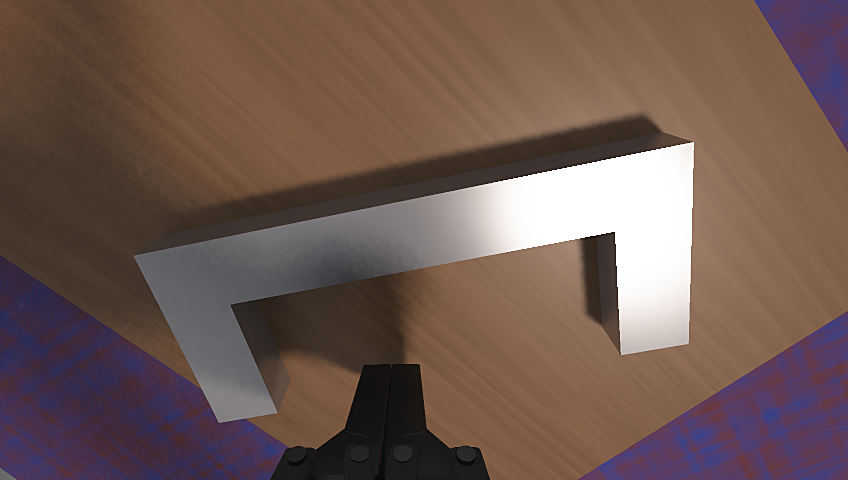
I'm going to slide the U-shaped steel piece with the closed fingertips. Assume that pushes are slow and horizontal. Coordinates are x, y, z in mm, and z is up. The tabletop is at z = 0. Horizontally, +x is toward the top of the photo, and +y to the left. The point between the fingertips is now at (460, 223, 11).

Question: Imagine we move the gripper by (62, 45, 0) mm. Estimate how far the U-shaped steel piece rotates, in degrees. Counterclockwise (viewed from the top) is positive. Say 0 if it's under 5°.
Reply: -22

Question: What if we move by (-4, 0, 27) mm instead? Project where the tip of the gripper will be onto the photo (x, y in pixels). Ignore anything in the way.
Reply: (386, 465)

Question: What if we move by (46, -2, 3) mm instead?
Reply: (396, 260)

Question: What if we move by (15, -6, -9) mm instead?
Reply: (412, 328)
